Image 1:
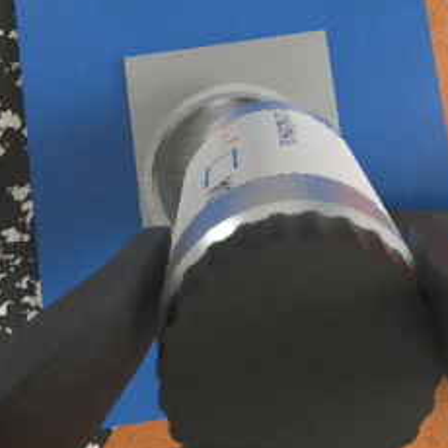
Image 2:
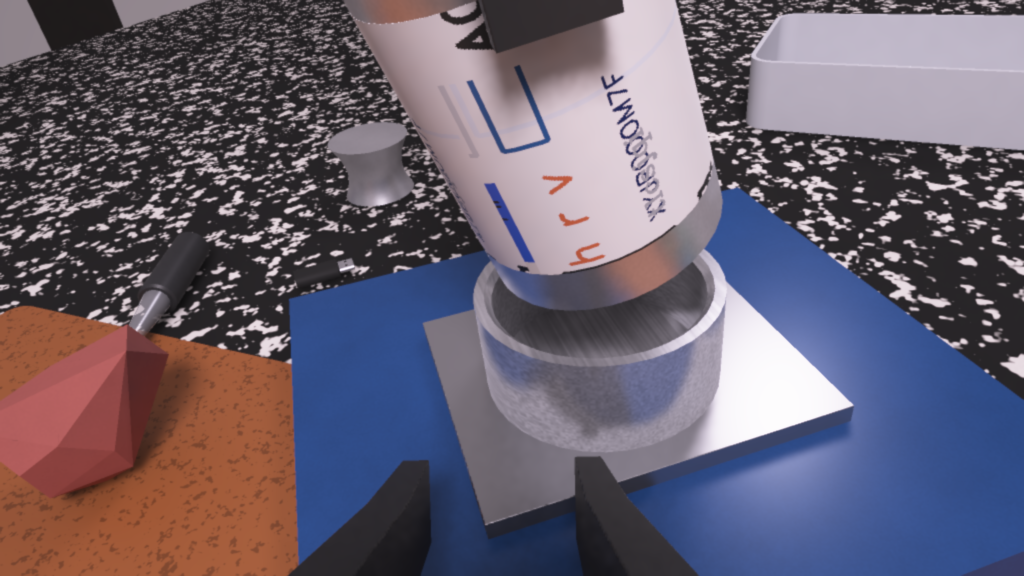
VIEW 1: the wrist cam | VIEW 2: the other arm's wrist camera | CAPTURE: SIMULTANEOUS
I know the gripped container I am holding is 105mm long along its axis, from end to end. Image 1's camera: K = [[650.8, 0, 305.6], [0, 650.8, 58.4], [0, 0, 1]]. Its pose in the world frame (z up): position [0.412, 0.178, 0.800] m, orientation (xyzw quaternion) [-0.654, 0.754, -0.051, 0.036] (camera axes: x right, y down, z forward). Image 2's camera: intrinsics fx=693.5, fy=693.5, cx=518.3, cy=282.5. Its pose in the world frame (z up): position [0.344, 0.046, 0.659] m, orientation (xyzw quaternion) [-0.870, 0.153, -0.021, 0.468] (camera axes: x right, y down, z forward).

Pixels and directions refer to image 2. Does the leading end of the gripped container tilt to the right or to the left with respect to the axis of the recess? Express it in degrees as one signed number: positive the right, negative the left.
15
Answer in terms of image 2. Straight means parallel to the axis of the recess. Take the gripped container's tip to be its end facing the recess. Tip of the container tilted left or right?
Right
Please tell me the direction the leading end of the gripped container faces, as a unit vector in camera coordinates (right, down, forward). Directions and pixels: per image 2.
[0.37, 0.68, 0.64]
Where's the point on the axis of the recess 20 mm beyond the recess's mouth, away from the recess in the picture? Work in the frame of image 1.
(231, 179)
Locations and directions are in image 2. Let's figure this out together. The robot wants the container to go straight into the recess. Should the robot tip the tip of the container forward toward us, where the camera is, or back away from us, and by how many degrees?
Forward toward us, 10 degrees.
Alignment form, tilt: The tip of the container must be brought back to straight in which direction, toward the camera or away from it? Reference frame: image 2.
The tip must be brought back 10° toward the camera.
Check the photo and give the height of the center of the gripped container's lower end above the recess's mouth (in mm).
26.6 mm
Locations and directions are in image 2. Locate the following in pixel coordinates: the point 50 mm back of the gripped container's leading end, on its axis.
(535, 52)
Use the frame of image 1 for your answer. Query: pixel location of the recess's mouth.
(237, 176)
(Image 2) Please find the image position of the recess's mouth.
(596, 283)
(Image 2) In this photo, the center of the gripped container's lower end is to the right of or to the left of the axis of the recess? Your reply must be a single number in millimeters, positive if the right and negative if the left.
3.0
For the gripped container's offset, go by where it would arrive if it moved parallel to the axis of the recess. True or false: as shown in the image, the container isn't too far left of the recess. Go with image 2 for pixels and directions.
True
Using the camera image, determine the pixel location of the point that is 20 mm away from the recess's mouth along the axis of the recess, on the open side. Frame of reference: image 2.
(593, 223)
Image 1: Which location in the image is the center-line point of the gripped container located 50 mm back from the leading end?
(281, 245)
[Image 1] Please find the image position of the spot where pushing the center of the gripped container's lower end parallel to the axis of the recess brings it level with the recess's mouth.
(273, 177)
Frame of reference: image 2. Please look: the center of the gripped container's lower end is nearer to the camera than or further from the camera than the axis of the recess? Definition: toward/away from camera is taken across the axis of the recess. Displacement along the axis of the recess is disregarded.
nearer
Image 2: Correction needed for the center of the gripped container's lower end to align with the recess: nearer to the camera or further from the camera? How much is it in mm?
further, 13.9 mm
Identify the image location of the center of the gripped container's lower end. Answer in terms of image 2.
(605, 227)
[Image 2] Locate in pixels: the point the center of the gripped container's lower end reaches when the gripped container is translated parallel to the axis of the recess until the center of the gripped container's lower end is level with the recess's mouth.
(608, 311)
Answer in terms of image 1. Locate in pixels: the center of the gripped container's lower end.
(270, 181)
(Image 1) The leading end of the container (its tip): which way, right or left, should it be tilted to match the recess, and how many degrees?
Right, 6°
